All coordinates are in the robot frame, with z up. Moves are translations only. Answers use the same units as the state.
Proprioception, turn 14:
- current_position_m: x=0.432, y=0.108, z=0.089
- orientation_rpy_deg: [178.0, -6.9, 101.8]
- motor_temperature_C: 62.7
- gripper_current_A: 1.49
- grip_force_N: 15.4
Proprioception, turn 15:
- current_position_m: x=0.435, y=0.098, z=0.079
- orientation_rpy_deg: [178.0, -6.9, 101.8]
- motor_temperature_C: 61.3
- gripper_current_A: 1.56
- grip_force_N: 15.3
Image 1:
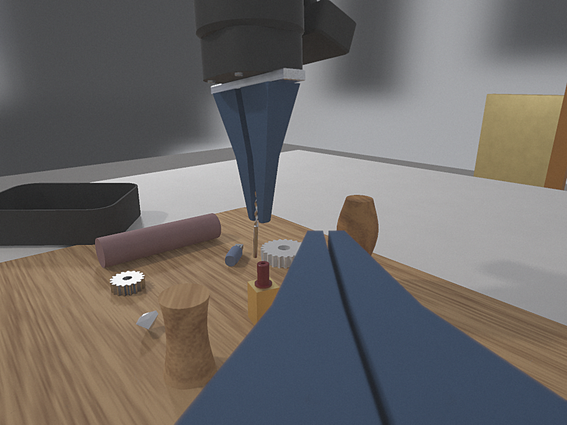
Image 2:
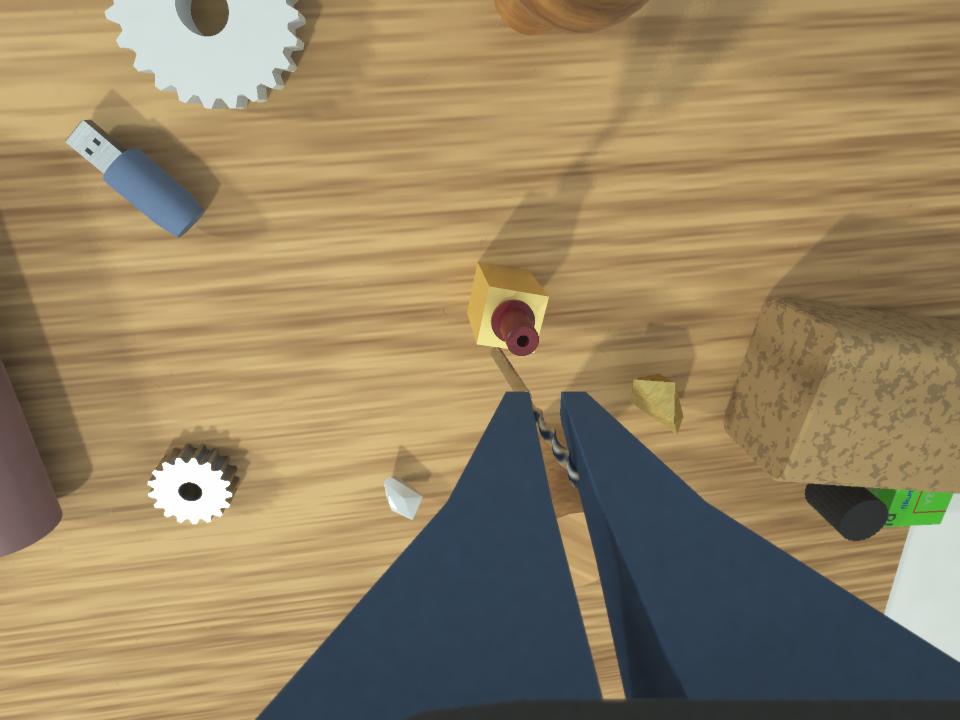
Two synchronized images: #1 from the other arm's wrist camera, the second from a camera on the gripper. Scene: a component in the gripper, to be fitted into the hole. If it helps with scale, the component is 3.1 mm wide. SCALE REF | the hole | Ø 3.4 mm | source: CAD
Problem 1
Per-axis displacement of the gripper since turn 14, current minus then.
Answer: x=0.003, y=-0.010, z=-0.010
